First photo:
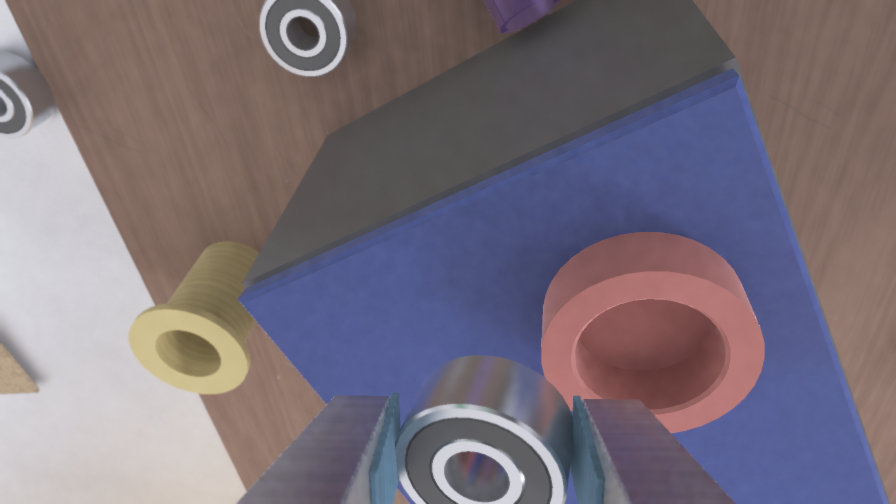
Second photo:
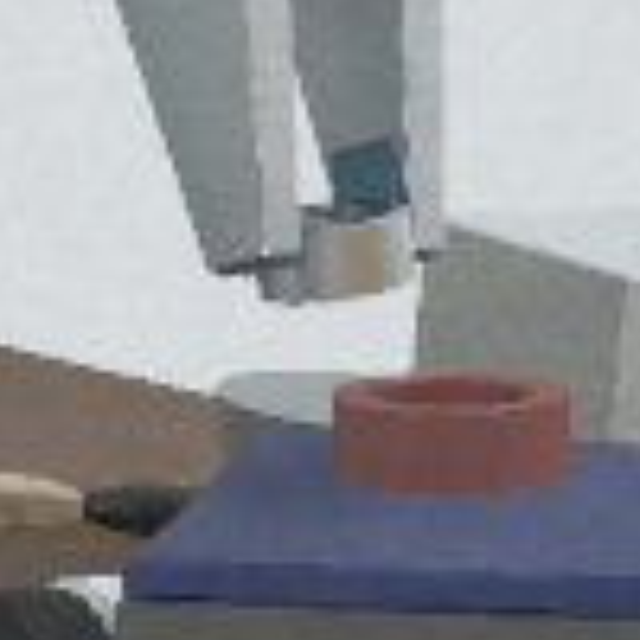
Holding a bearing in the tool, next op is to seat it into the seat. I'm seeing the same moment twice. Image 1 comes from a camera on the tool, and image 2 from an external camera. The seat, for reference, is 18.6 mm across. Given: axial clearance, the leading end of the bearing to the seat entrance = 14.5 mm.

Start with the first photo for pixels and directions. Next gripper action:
Swing the bearing's rear end 6° right and 6° to the far side, pivoting on its leading end. Shift the bearing 18.4 mm right and 3.6 mm to the far side. Then push it straight in.
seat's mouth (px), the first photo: (648, 360)
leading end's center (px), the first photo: (493, 421)
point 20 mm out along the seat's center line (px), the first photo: (671, 492)
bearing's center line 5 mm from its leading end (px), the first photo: (483, 453)
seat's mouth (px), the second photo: (450, 392)
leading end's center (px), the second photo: (337, 286)
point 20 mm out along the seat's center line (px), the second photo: (450, 220)
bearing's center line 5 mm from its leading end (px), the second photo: (331, 243)
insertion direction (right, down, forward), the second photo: [0.00, 0.98, 0.22]
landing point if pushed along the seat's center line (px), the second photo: (337, 413)
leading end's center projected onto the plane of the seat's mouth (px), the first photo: (503, 338)
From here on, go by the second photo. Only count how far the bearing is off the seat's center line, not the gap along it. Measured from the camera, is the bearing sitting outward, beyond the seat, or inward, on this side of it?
Inward
